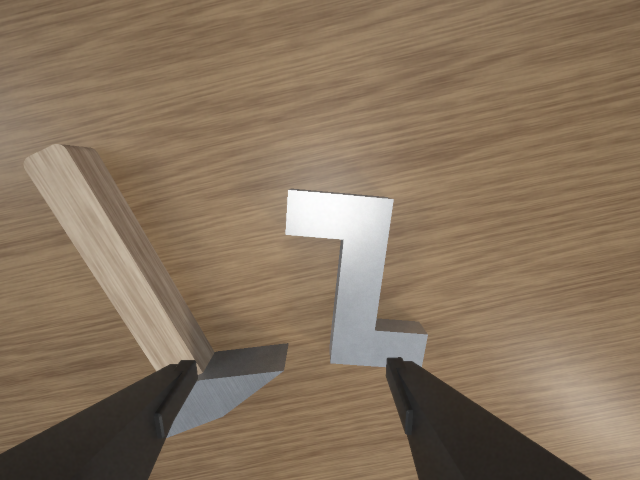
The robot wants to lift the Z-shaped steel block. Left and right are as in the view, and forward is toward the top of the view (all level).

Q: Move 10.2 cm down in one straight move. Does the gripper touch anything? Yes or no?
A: Yes
